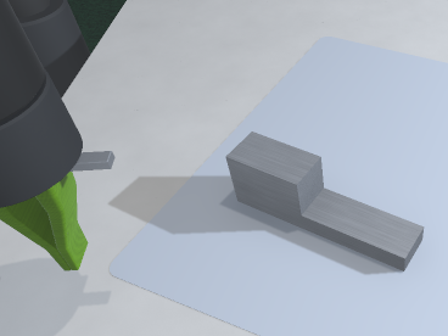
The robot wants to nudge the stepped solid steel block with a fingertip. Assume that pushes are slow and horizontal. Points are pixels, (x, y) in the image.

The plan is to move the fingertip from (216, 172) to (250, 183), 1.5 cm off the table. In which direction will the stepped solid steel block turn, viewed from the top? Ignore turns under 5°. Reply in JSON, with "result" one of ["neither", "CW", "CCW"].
{"result": "neither"}
